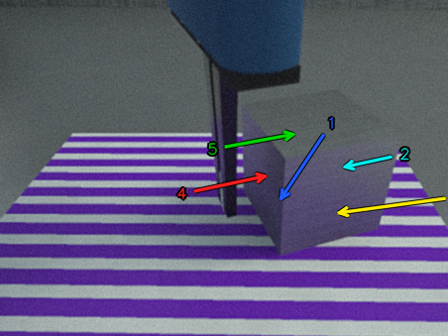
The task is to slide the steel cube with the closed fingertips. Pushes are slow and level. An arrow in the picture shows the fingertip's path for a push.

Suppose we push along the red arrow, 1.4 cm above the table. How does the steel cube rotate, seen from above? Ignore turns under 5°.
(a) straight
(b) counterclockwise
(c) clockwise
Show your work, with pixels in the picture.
The push goes from [195, 191] to [264, 176].
In the picture, it goes mostly right.
The center of mass is at [310, 166]. Projected to the push's height, it's at [308, 189].
The push's line passes above the center of mass.
Pushing right, above the center of mass, turns it clockwise.
Answer: c
